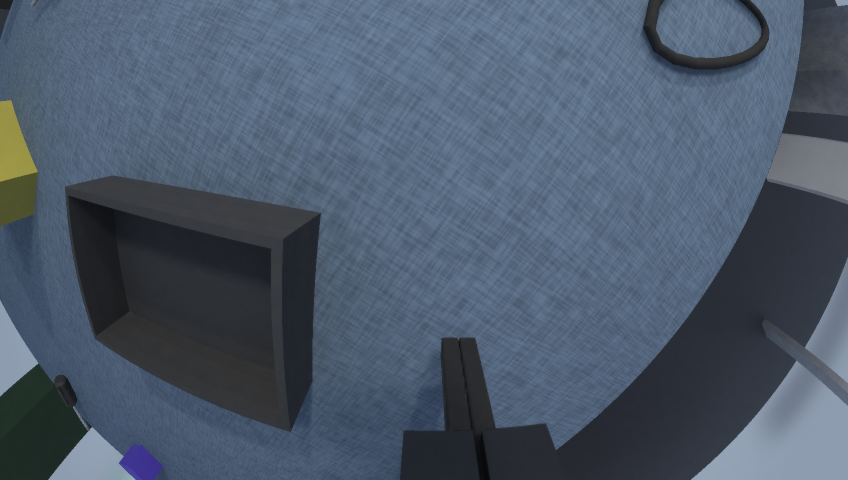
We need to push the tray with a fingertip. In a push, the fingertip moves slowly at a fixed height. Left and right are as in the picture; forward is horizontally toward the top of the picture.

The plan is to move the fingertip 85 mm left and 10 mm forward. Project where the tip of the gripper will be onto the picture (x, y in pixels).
(249, 314)

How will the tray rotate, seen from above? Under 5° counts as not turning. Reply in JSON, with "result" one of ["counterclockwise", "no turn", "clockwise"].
{"result": "no turn"}

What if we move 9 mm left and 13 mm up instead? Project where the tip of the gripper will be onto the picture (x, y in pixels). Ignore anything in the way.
(435, 367)

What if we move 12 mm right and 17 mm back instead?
(483, 378)

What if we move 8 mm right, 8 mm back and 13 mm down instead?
(473, 342)
